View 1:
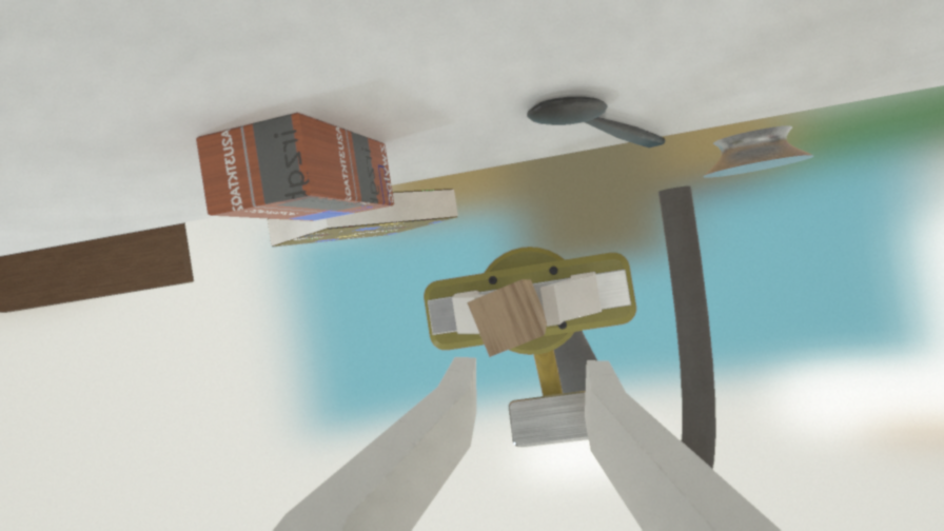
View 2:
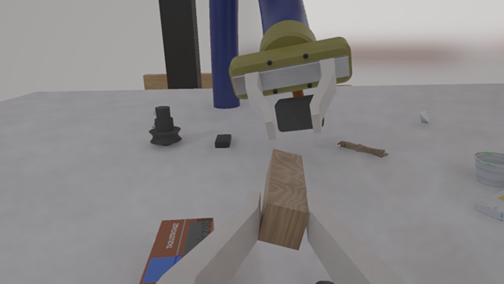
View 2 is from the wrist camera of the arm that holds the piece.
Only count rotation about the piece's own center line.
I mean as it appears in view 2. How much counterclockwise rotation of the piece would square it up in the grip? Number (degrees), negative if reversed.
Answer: 14
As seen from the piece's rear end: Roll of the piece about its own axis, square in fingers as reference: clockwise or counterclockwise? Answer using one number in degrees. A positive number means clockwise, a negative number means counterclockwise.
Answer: 14
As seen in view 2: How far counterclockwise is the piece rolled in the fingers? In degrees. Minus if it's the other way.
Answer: -14
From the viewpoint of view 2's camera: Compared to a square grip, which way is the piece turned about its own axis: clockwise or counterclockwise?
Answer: Clockwise
